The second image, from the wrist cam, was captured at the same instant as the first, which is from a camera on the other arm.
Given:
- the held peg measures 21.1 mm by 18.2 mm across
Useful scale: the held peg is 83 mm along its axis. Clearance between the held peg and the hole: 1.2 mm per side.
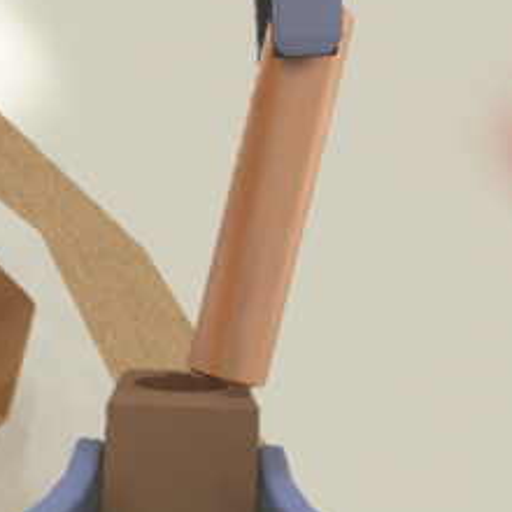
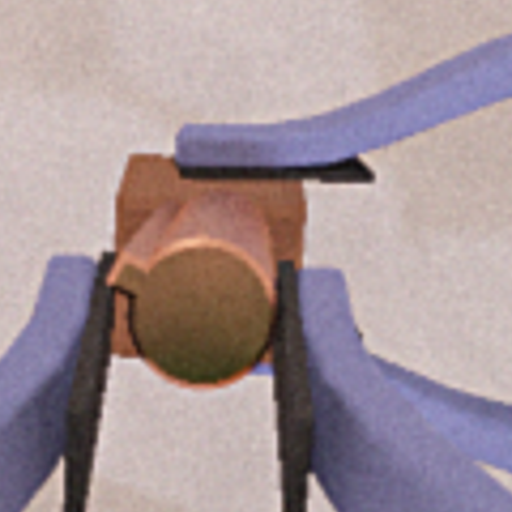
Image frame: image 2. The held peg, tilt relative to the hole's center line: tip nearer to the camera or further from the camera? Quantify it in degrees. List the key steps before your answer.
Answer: If it were straight, the held peg would be seen about 17° from end-on
It's seen about 6° from end-on
Its tail end leans 17 - 6 = 11° nearer to the camera, so its tip points further from the camera
Answer: 11° further
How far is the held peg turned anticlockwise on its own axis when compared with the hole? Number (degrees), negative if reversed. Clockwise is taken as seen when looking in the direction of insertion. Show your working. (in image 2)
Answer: Across its tip, its midline runs from (172, 215) to (267, 264)
Matched to the hole, that would run from (166, 236) to (273, 243)
So it's rolled about 24° clockwise
Answer: -24
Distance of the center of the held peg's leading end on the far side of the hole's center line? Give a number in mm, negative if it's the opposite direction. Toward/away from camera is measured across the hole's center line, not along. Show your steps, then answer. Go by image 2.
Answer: Image 2: tip at (219, 239), hole at (218, 290)
Image 1: tip at (225, 377), hole at (179, 383)
Let g be the gap along the axis, d the offset away from image 2's camera, and s the offset to the right in image 2
s ≈ 0.0 mm
In image 2 it looks -9.1 mm out along the axis: 0.33 g + 0.94 d = -9.1
In image 1 it looks 1.7 mm out along the axis: 0.98 g - 0.01 d - 0.18 s = 1.7
Solving: g = 1.6 mm, d = -10.3 mm
Answer: -10.3
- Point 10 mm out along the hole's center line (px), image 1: (181, 338)
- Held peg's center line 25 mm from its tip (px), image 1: (251, 268)
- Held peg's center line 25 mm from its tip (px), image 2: (215, 256)
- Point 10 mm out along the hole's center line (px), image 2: (217, 309)
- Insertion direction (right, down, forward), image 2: [-0.02, -0.12, 0.99]
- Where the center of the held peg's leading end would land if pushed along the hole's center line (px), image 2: (220, 236)
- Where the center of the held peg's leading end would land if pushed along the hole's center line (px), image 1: (225, 385)
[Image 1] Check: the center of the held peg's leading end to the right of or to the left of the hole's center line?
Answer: Right
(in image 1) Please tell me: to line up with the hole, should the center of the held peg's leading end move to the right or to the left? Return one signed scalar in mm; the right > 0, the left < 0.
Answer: -10.2
